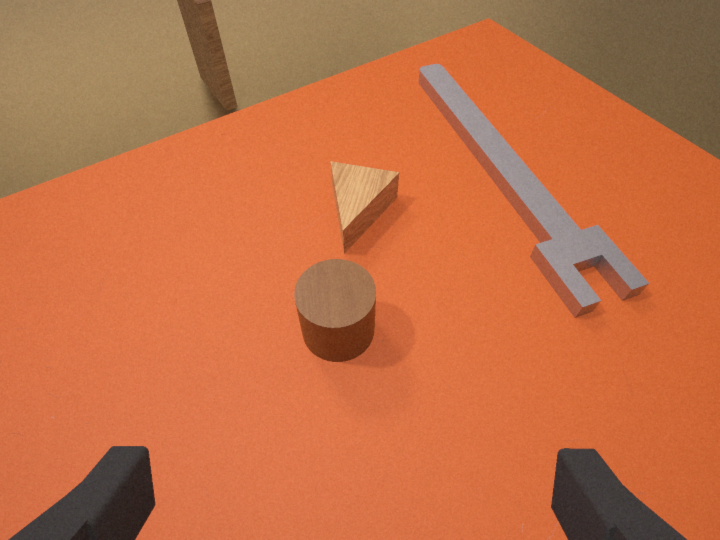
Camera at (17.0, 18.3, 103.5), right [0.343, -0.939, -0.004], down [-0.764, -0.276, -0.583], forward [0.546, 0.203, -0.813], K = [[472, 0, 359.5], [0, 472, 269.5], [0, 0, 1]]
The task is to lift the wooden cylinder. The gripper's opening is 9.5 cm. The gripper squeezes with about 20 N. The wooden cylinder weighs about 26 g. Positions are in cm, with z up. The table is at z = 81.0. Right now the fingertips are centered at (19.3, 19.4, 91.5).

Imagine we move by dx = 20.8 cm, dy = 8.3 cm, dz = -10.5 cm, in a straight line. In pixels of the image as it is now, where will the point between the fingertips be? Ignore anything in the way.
(348, 167)

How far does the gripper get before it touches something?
About 23.4 cm
